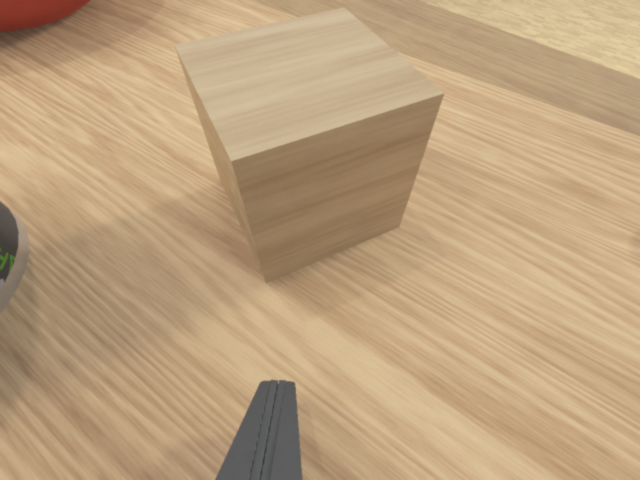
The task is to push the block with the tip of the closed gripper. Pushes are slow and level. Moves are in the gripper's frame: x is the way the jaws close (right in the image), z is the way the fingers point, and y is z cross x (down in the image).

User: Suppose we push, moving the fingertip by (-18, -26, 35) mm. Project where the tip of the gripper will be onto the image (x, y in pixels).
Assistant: (236, 237)

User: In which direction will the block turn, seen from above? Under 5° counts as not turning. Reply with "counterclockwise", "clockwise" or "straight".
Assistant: straight
